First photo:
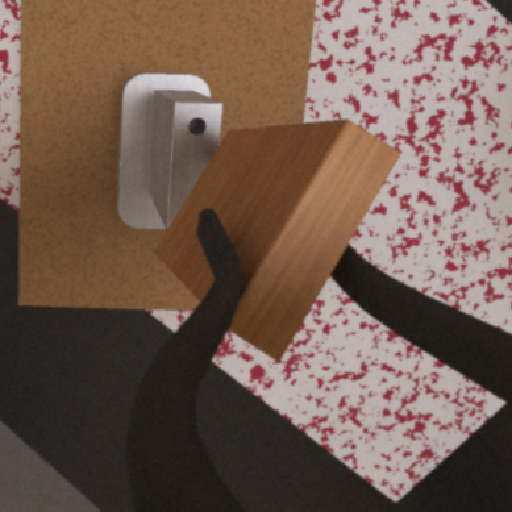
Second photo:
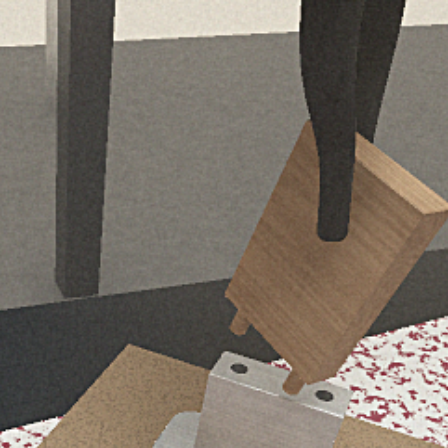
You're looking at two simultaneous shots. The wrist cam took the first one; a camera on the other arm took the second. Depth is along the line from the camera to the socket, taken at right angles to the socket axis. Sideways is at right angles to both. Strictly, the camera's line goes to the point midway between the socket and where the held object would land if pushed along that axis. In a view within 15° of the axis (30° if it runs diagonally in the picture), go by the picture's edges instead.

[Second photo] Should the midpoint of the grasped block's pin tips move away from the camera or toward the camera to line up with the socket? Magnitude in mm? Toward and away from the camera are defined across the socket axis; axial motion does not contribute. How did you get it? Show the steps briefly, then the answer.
The second photo: tip at (262, 359), socket at (281, 381)
The first photo: tip at (196, 196), socket at (194, 168)
Let g be the gap along the axis, d the offset away from the second photo's camera, and s the offset to the right in the second photo
s ≈ -8.5 mm
In the second photo it looks 6.4 mm out along the axis: 0.82 g + 0.57 d + 0.01 s = 6.4
In the first photo it looks -6.3 mm across the axis (right is positive): -0.81 d + 0.59 s = -6.3
Solving: g = 6.8 mm, d = 1.6 mm
So: toward, 1.6 mm
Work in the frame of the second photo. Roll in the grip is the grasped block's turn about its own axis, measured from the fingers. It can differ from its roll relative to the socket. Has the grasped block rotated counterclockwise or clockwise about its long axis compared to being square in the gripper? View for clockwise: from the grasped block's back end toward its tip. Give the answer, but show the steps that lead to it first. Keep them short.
Across its tip, its midline runs from (232, 325) to (295, 395)
Square in the fingers, that would run from (216, 335) to (310, 384)
So it's rolled about 31° clockwise
So: clockwise
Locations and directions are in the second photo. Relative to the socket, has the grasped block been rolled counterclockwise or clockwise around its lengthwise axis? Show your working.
Across its tip, its midline runs from (232, 325) to (295, 395)
Matched to the socket, that would run from (216, 335) to (310, 384)
So it's rolled about 31° clockwise
So: clockwise
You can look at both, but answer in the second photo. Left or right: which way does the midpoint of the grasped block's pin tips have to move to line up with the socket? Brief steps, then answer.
Tip at (262, 359), socket at (281, 381)
Gap along the axis ≈ 6.8 mm
Pushed straight in, it lands at (258, 374)
Its miss has a component of 23.6 px left
Scale that way ≈ 2.76 px/mm
Offset = 23.6 / 2.76 = 8.6 mm
So: right
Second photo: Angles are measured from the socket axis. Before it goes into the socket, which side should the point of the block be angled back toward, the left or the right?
It should be angled back toward the right.
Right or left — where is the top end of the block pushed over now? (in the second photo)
It is pushed over to the right.
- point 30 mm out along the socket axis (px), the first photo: (217, 194)
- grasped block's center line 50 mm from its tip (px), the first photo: (254, 217)
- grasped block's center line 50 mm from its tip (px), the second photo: (328, 245)
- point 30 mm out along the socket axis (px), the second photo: (301, 311)
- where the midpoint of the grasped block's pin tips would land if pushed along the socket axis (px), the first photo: (192, 191)
